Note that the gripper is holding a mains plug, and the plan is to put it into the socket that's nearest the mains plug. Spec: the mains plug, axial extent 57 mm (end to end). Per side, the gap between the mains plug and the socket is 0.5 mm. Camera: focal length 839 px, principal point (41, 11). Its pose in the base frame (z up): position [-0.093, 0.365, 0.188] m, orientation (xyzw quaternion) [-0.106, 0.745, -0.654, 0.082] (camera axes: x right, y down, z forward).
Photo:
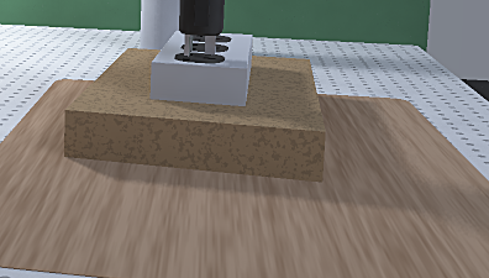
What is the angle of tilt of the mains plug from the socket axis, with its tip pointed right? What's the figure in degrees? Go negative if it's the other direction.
0
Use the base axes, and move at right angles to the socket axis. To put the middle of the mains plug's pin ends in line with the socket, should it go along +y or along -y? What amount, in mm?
Unclear from this view: probably between 14.0 mm -y and 7.0 mm +y. I'd look again from closer, or from another side.
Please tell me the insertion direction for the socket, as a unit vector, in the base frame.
[0.00, 0.00, -1.00]
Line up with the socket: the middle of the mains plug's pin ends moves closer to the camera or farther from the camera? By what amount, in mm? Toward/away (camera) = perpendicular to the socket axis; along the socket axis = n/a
Hard to tell from this view: somewhere between 9.0 mm closer and 14.0 mm farther. A closer look or another angle would help.
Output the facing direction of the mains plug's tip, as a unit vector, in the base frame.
[0.00, 0.01, -1.00]
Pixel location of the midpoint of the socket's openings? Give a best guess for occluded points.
(199, 57)
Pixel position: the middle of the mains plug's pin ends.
(200, 54)
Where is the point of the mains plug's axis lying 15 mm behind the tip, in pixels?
(201, 35)
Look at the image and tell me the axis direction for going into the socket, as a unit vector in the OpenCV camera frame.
[-0.02, 0.99, 0.13]
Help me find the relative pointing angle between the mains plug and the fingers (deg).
0
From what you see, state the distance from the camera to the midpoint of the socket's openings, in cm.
68.4 cm
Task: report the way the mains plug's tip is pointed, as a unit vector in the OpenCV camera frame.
[-0.02, 0.99, 0.13]
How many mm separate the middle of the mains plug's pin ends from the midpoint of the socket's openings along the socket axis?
2.9 mm
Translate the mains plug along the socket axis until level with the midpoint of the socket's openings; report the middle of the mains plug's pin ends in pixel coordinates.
(200, 57)
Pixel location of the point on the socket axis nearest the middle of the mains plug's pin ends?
(199, 54)
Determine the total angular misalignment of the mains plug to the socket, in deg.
0
